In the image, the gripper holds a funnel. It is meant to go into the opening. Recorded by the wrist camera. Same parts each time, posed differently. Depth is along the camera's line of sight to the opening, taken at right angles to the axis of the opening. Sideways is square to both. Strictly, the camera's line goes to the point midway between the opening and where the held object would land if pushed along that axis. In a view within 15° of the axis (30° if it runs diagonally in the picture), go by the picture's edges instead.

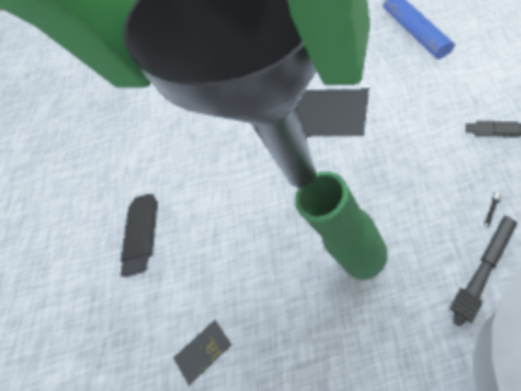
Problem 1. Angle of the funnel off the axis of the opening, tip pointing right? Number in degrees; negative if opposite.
-5
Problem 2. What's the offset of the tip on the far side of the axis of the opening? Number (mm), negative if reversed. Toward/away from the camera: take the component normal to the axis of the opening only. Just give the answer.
+6.1
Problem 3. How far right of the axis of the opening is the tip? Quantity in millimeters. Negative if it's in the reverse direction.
-1.2
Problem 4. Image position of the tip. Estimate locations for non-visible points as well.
(301, 173)
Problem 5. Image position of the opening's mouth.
(321, 195)
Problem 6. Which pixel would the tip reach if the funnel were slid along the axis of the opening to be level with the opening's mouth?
(310, 186)

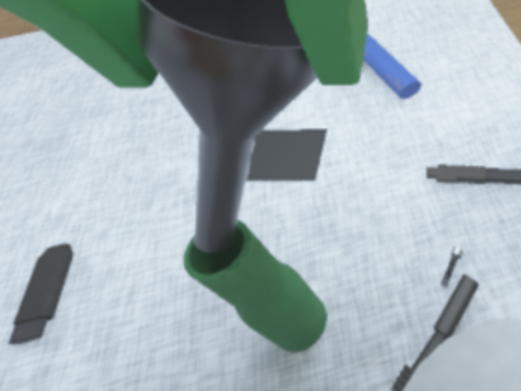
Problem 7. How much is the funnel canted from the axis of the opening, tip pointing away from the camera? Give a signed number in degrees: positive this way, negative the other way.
+9
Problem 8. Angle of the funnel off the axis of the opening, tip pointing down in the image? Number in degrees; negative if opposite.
+29
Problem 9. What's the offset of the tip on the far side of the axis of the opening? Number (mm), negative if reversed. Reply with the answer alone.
+1.0
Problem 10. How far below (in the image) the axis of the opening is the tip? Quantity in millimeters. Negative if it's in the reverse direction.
-1.4
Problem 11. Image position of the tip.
(214, 238)
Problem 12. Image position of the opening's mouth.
(216, 247)
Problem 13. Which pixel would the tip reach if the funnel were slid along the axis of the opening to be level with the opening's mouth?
(218, 242)

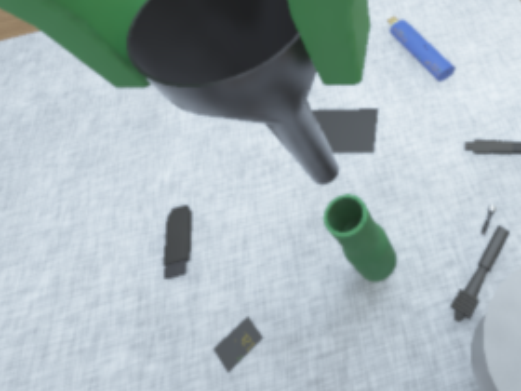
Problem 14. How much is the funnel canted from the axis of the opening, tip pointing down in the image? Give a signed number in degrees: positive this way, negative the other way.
0
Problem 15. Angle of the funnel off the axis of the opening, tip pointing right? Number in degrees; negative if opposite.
0
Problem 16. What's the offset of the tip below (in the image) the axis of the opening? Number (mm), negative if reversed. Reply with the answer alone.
+0.1
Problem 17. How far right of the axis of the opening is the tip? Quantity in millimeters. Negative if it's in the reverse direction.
+3.7
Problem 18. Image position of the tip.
(324, 171)
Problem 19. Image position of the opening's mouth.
(345, 214)
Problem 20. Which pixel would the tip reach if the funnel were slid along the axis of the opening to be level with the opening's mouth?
(352, 214)

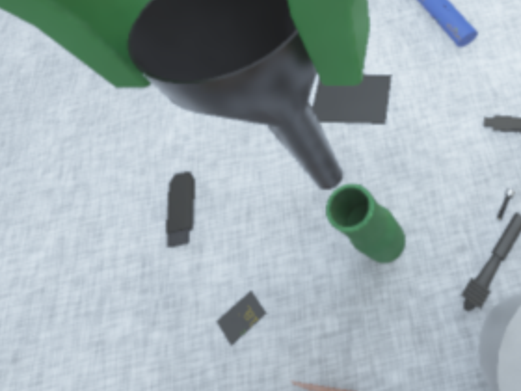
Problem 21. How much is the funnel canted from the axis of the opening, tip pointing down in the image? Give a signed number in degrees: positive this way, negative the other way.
+9
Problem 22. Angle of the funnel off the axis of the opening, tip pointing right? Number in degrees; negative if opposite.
+1
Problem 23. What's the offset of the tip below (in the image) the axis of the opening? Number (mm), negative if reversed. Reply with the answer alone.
-4.6
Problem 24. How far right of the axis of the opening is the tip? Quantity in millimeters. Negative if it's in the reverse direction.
-0.9
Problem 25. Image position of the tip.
(328, 176)
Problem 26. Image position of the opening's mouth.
(349, 206)
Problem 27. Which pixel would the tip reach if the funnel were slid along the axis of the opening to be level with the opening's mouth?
(348, 196)

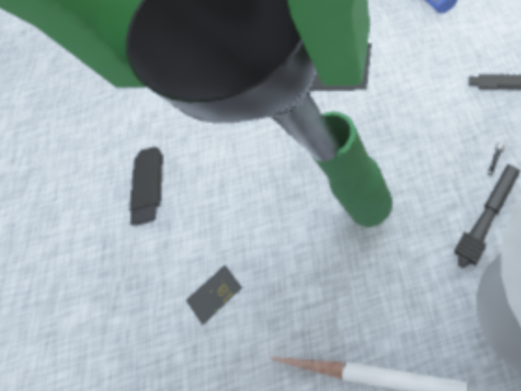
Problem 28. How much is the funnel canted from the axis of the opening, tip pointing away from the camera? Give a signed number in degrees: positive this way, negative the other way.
+5
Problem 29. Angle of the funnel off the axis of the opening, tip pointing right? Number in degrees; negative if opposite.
+3
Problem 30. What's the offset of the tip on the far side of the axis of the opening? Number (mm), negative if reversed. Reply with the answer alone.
-4.9
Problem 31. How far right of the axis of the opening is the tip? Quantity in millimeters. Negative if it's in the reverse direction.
-4.1
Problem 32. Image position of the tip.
(325, 147)
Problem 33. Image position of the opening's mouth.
(329, 133)
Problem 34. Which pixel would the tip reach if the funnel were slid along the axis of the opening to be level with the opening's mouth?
(325, 148)

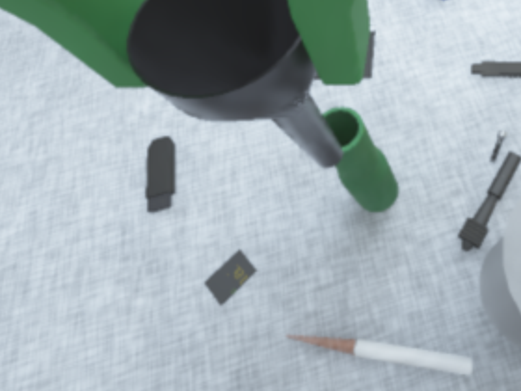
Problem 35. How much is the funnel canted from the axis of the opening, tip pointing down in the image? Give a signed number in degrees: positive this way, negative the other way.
+1
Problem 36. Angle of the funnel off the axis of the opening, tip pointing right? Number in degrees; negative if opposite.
0
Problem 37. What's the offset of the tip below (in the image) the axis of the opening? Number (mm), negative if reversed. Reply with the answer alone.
+13.8
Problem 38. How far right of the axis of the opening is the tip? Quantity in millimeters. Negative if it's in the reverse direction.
-0.8
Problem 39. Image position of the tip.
(328, 154)
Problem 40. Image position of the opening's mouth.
(338, 128)
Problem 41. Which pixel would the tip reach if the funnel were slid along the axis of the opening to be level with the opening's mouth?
(333, 160)

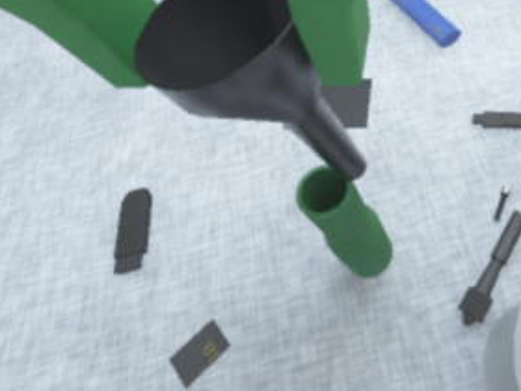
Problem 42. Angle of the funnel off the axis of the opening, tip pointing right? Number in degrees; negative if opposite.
+7
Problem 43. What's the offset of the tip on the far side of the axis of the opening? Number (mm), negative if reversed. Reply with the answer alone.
+1.2
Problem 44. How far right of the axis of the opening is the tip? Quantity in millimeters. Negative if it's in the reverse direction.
+13.2
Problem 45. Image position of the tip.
(353, 167)
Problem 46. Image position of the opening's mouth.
(323, 190)
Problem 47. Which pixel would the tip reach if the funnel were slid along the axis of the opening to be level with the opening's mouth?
(353, 168)
